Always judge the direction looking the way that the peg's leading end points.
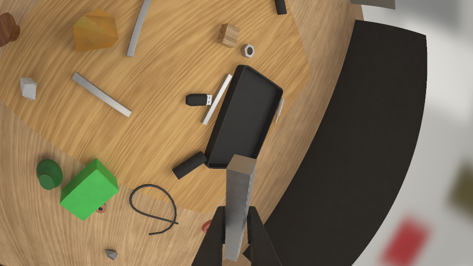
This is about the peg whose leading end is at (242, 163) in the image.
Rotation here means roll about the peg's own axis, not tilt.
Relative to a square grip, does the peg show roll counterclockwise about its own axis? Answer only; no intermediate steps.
Yes
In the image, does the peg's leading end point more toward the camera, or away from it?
Toward
